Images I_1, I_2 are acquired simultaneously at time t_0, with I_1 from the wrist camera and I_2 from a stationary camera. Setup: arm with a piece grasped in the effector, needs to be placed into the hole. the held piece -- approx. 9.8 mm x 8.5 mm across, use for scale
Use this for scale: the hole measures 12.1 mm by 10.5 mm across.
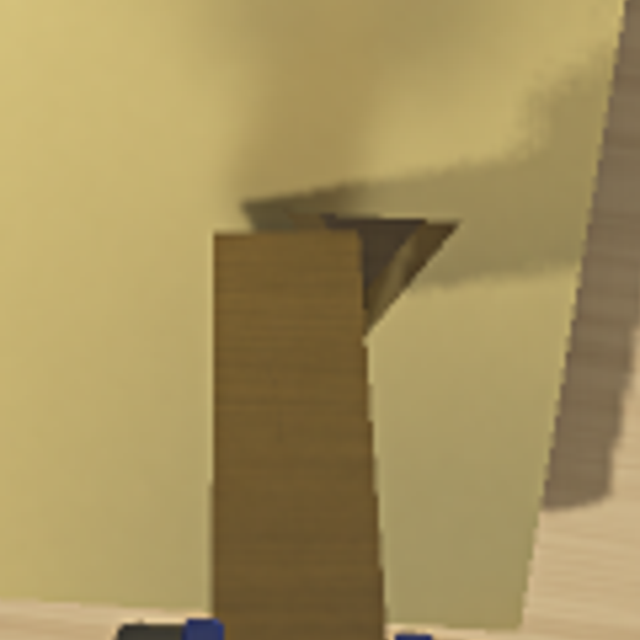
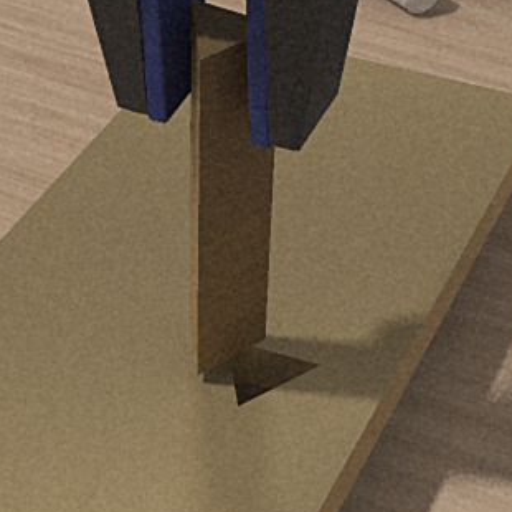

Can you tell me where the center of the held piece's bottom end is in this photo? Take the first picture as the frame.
[284, 262]
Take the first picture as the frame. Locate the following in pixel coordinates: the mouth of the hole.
[370, 258]
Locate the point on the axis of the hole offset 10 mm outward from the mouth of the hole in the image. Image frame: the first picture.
[367, 345]
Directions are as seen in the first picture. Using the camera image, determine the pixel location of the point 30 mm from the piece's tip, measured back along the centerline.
[295, 609]
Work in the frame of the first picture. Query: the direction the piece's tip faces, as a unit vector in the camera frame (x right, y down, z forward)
[-0.01, -0.73, 0.68]
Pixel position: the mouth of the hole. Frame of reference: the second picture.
[262, 369]
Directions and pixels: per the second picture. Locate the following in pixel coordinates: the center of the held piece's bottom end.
[217, 342]
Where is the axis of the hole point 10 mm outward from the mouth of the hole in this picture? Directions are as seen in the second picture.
[262, 302]
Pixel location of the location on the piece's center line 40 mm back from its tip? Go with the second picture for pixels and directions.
[222, 79]
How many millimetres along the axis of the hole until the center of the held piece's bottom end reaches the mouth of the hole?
2 mm
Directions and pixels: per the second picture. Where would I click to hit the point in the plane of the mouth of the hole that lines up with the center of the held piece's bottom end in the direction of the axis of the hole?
[217, 354]
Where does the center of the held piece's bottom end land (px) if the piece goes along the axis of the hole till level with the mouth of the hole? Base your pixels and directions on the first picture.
[286, 248]
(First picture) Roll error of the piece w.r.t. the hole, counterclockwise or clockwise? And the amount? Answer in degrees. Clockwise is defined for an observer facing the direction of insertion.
0 deg
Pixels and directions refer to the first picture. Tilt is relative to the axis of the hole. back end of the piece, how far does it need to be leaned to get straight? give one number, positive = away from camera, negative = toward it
-7°
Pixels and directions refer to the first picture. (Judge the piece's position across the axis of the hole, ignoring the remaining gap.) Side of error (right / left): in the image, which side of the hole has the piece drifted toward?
Left
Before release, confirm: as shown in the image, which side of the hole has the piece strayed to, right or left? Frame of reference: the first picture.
Left
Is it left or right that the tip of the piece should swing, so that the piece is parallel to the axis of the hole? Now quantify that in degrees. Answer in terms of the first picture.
Right, 5 deg
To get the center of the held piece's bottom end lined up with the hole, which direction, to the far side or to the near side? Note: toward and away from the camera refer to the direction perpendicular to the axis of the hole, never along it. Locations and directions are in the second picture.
Near side
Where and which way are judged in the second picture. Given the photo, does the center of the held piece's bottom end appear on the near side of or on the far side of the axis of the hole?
Far side
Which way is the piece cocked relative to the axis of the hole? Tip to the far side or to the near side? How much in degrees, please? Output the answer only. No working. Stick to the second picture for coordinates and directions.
Far side, 8 deg
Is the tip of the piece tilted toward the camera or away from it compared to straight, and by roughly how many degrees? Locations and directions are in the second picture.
Away from the camera, 8°
